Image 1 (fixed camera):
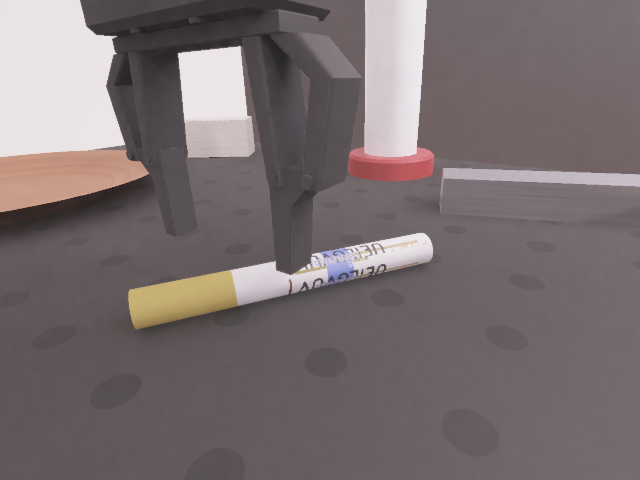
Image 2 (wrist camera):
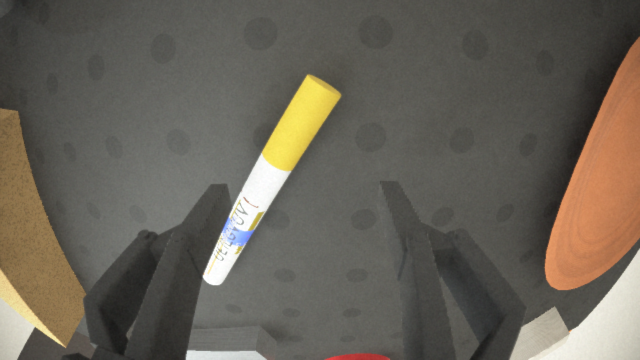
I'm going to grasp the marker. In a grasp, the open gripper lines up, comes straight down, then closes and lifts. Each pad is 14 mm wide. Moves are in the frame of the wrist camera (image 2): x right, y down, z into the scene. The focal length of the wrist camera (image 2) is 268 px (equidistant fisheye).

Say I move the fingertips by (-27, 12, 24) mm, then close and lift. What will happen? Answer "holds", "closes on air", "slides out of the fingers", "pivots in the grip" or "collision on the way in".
holds
